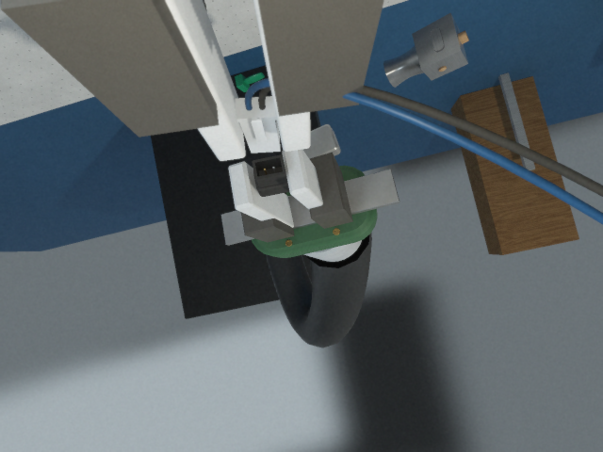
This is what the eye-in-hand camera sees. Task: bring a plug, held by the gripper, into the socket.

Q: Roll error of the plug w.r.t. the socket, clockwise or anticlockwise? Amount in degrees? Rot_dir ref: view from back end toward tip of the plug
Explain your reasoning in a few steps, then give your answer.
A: Across its tip, its midline runs from [251, 145] to [280, 143]
Matched to the socket, that would run from [251, 147] to [279, 141]
So it's rolled about 8° clockwise
Final answer: Clockwise, 8 deg
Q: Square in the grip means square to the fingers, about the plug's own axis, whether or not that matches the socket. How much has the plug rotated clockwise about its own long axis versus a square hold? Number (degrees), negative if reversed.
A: 5
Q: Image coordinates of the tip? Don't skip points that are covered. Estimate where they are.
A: [265, 144]
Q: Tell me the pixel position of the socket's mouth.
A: [268, 167]
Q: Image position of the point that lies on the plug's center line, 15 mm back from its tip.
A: [260, 126]
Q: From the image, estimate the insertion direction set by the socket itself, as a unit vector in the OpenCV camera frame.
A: [0.02, 0.19, 0.98]
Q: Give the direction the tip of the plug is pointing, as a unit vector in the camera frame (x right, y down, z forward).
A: [0.01, 0.20, 0.98]
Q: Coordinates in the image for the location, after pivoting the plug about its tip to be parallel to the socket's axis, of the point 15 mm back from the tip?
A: [260, 126]
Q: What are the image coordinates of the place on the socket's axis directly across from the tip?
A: [261, 146]
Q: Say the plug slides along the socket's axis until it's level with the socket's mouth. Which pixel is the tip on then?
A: [272, 165]
